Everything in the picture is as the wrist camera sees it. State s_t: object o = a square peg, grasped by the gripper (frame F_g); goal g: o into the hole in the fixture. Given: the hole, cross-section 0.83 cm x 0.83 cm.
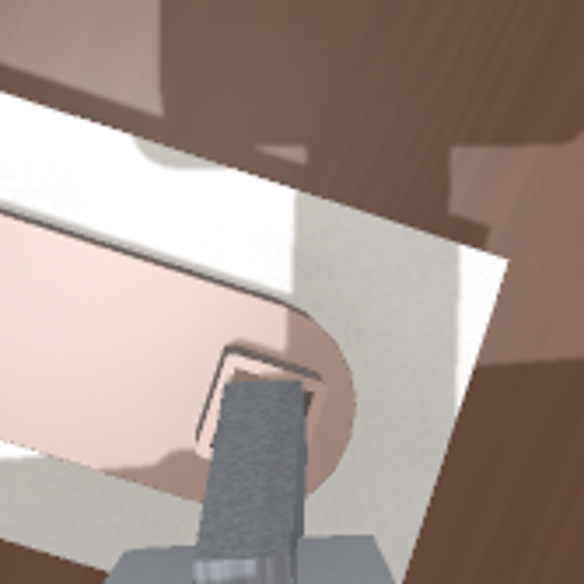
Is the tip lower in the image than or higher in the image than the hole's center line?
higher
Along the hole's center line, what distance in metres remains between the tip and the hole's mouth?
Can't tell exactly when looking along the axis: probably 0.000 to 0.010 m. A side view would help.
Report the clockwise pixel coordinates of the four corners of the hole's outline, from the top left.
(235, 367), (314, 392), (288, 471), (209, 446)
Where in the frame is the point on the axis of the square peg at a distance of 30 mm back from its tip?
(251, 553)
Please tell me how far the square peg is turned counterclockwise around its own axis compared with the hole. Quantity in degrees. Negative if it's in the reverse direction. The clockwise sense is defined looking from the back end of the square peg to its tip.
+22.4
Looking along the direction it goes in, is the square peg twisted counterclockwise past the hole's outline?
Yes.
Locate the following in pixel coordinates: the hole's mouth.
(262, 419)
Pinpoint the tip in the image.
(265, 417)
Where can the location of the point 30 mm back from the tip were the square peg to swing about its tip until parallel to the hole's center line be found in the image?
(281, 465)
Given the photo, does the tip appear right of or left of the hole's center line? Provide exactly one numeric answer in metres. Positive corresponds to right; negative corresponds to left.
0.000
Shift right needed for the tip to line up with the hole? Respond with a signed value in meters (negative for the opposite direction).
0.000
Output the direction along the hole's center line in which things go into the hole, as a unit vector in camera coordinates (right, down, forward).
[-0.09, -0.02, 1.00]
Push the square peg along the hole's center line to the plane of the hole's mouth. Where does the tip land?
(264, 412)
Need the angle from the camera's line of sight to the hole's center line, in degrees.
7.9°
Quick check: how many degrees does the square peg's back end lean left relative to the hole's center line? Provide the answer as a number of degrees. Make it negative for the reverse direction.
+4.7
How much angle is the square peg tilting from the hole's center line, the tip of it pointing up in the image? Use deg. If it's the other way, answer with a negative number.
+14.3
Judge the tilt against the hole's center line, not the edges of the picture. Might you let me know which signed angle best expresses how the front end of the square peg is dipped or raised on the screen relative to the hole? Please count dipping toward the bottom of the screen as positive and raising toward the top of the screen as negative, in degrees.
-14.3°
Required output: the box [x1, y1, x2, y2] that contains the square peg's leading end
[223, 378, 307, 456]
